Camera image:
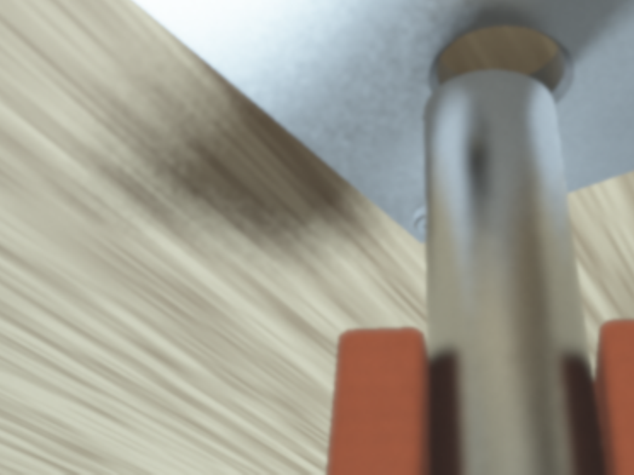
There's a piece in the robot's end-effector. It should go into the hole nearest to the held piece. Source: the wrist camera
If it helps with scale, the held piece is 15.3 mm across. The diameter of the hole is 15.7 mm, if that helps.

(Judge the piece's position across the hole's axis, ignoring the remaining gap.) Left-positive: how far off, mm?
1.8 mm
